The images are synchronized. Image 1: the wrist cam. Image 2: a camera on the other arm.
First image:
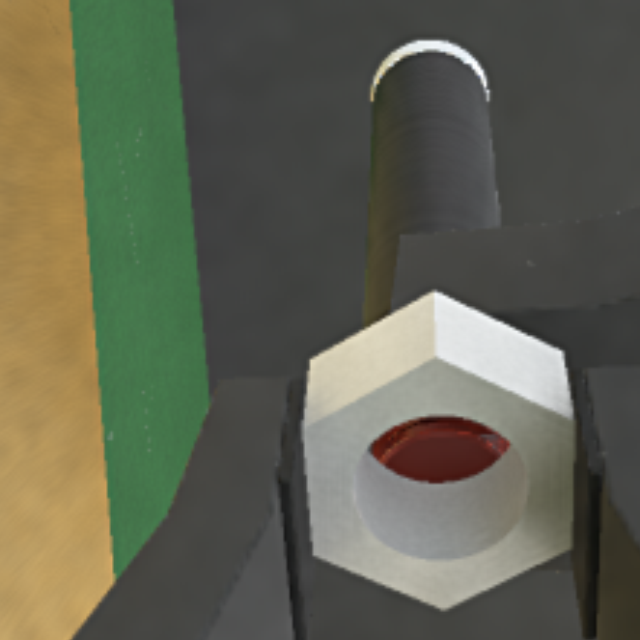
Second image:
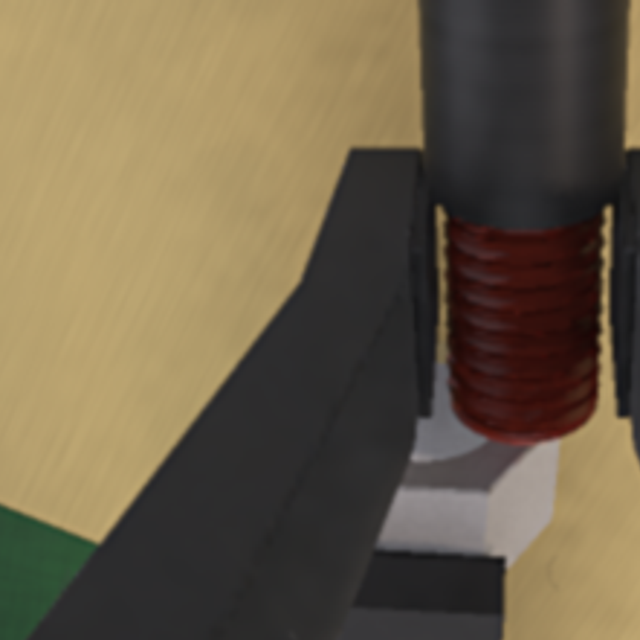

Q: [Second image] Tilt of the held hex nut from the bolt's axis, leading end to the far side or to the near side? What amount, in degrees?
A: 0°
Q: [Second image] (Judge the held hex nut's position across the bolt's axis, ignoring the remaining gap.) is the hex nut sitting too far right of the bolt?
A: no
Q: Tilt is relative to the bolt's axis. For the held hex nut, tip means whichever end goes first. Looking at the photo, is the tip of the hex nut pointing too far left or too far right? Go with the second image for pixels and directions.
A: It's pointing too far right.
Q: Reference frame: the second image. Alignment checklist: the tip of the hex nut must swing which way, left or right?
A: left
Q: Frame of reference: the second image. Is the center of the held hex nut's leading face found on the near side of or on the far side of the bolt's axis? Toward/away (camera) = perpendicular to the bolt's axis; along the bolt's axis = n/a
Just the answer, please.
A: Far side
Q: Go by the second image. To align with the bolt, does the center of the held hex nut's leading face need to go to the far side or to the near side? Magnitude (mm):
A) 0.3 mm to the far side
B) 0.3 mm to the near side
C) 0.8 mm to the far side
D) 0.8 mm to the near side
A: D
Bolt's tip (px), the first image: (443, 489)
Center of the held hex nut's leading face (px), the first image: (438, 416)
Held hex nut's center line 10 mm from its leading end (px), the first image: (439, 469)
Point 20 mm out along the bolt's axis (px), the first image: (447, 617)
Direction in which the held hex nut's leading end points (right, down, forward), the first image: [0.01, -0.51, 0.86]
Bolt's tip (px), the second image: (524, 401)
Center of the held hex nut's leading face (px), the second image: (420, 408)
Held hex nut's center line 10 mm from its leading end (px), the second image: (416, 484)
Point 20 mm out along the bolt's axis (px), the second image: (524, 550)
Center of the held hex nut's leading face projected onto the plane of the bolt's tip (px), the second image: (419, 399)
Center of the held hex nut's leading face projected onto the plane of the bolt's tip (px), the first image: (437, 409)
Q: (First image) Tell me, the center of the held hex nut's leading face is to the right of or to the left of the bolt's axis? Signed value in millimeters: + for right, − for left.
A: -0.3
